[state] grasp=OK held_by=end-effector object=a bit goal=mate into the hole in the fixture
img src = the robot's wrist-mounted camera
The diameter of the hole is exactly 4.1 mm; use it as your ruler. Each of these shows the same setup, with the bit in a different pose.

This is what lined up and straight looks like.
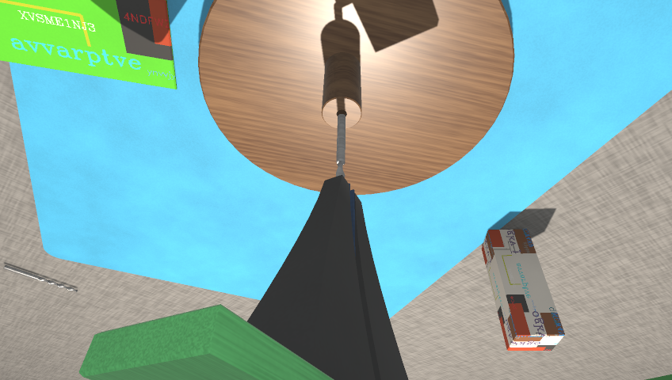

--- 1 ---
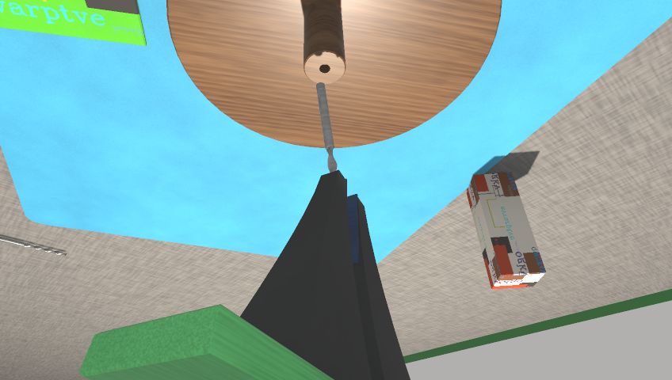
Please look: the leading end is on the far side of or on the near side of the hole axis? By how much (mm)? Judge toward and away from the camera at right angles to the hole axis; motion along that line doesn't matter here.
near side, 2 mm
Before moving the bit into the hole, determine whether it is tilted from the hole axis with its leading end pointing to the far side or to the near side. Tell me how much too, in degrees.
near side, 12 degrees
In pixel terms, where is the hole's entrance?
[324, 68]
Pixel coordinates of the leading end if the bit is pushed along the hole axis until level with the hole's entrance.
[319, 64]
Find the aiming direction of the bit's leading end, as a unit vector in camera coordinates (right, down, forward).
[-0.14, -0.92, 0.37]

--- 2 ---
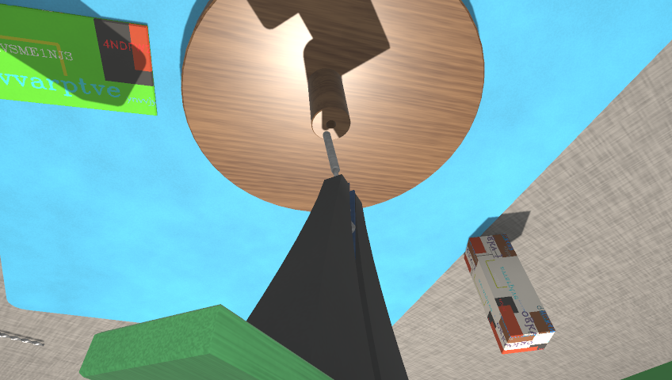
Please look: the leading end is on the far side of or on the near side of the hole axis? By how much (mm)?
far side, 2 mm
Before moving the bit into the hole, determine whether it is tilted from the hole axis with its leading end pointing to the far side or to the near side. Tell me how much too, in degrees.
far side, 6 degrees
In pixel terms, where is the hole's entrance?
[331, 124]
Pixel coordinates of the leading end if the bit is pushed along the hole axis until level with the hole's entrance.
[325, 130]
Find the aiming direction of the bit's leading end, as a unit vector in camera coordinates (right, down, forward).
[-0.15, -0.60, 0.79]

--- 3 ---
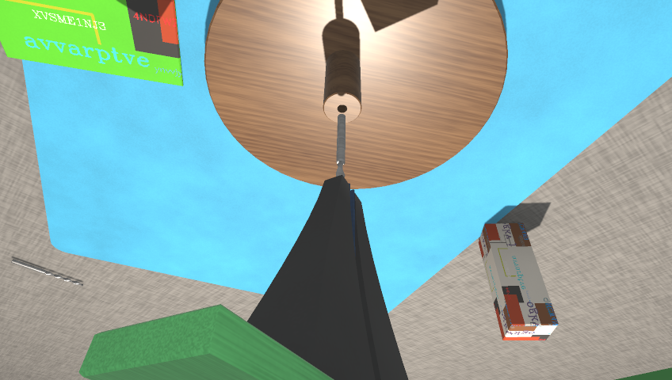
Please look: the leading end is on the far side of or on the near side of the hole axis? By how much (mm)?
near side, 3 mm
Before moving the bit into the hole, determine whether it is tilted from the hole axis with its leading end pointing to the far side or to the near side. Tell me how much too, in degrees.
0 degrees
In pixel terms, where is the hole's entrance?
[342, 108]
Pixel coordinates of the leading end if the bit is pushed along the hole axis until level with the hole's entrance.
[341, 102]
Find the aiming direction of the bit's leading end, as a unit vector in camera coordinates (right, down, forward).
[0.02, -0.74, 0.67]

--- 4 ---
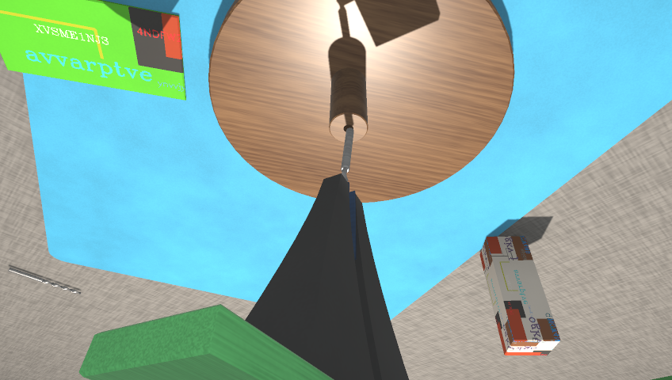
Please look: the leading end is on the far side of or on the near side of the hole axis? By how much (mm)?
near side, 1 mm
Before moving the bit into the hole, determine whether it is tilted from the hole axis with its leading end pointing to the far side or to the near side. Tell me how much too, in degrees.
far side, 8 degrees
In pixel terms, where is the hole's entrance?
[348, 128]
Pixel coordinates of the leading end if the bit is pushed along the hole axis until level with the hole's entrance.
[350, 126]
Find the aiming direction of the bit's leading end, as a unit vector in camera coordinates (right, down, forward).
[0.09, -0.64, 0.76]

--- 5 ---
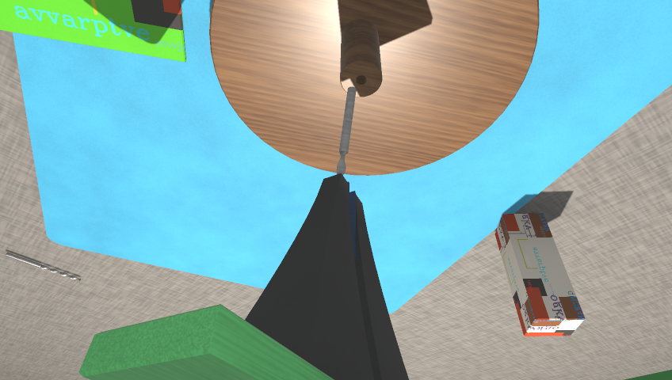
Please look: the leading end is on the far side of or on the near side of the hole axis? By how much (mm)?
near side, 2 mm
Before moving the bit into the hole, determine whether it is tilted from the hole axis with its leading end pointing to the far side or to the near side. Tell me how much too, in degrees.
near side, 20 degrees
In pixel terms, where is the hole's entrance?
[361, 80]
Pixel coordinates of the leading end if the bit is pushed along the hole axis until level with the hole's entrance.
[352, 76]
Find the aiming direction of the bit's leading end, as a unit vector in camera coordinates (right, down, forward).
[0.13, -0.92, 0.36]
